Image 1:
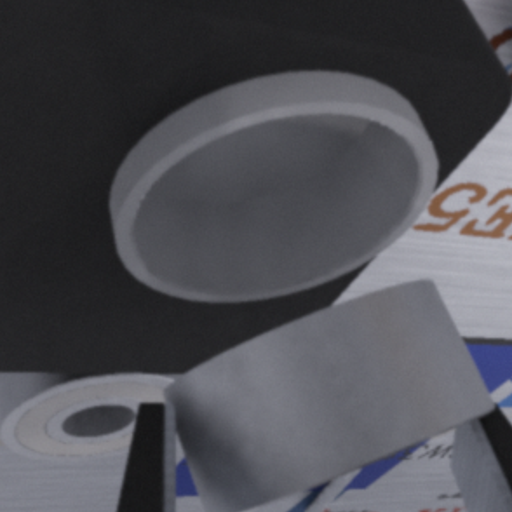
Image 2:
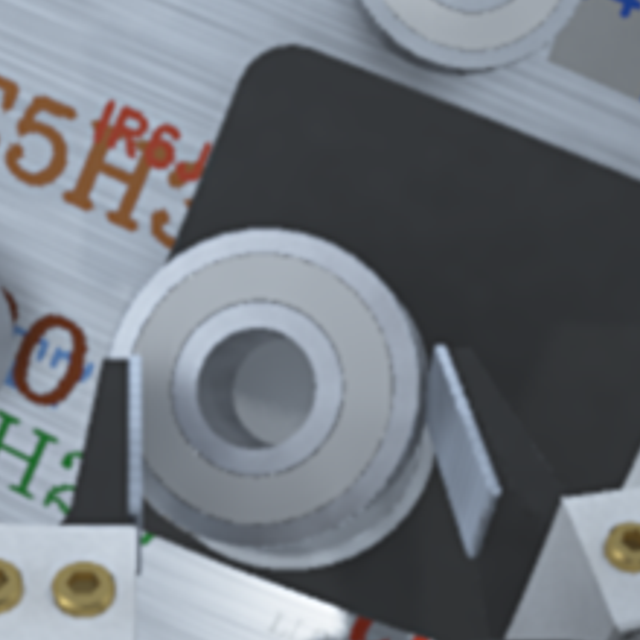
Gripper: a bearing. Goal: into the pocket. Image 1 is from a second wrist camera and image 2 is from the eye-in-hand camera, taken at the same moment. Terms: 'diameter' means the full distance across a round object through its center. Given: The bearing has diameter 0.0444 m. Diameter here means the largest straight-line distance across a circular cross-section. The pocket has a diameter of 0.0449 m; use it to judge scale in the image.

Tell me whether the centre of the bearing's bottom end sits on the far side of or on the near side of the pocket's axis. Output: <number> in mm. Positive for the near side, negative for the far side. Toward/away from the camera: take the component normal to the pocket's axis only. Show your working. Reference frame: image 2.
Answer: Image 2: leading end at x=285, y=391, pocket at x=289, y=438
Image 1: leading end at x=298, y=340, pocket at x=278, y=214
Let g be the gap along the axis, d the offset away from image 2's camera, and s the offset to the right in image 2
s ≈ -1.6 mm
In image 2 it looks -7.1 mm out along the axis: 0.32 g + 0.95 d + 0.01 s = -7.1
In image 1 it looks 19.0 mm out along the axis: 0.84 g - 0.51 d - 0.19 s = 19.0
Solving: g = 14.7 mm, d = -12.4 mm
Answer: 12.4
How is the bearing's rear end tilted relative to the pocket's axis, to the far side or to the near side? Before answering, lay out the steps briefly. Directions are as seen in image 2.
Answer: Leading end at x=285, y=391
10 mm back along its center line: x=271, y=390
If it were straight, that would be at x=283, y=410
The difference has a component of 17.6 px to the near side
At about 6.58 px/mm, that's 17.6 / 6.58 = 2.7 mm
Its rear end leans asin(2.7 / 10) = 16° that way, so its leading end points to the far side
Answer: near side
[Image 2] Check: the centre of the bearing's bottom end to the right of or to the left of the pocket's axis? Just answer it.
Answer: left
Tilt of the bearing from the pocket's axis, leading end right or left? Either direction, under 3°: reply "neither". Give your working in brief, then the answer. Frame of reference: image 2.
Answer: Leading end at x=285, y=391
10 mm back along its center line: x=271, y=390
If it were straight, that would be at x=283, y=410
The difference has a component of 14.6 px left
At about 6.92 px/mm, that's 14.6 / 6.92 = 2.1 mm
Its rear end leans asin(2.1 / 10) = 12° that way, so its leading end points right
Answer: right
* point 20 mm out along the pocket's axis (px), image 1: x=315, y=331
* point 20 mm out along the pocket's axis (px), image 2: x=284, y=478
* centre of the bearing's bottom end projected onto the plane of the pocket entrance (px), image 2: x=289, y=368
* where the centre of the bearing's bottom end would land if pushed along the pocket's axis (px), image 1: x=273, y=258
